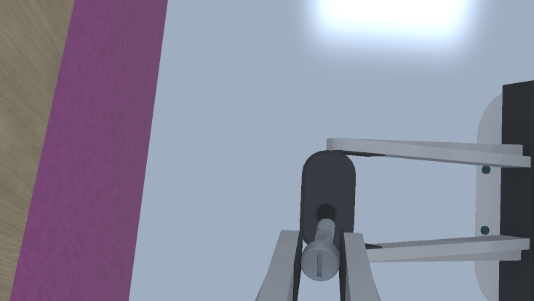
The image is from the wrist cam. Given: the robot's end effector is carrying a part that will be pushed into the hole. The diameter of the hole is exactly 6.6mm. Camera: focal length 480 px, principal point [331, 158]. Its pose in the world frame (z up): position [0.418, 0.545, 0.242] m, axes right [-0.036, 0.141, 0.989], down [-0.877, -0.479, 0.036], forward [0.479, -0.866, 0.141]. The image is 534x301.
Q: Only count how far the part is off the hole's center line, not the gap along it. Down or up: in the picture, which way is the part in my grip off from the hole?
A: down

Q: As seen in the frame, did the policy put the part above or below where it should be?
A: Below
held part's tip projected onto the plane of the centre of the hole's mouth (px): [326, 219]
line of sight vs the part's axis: 27°

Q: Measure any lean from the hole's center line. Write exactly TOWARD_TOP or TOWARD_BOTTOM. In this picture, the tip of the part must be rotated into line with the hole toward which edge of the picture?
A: TOWARD_BOTTOM

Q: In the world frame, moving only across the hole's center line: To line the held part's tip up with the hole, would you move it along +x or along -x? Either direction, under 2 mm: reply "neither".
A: neither
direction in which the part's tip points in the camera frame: [0.07, -0.31, 0.95]

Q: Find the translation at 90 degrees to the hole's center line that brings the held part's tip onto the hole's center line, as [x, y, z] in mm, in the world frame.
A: [1.5, 0.7, -0.3]

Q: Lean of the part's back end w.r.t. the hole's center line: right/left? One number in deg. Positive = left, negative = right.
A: 4

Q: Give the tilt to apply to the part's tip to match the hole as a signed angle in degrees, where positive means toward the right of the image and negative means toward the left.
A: -4°

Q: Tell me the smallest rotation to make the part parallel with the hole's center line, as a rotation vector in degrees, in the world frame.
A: [5, -1, -21]
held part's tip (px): [326, 226]
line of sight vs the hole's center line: 4°
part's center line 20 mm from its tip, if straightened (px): [326, 233]
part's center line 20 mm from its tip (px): [320, 262]
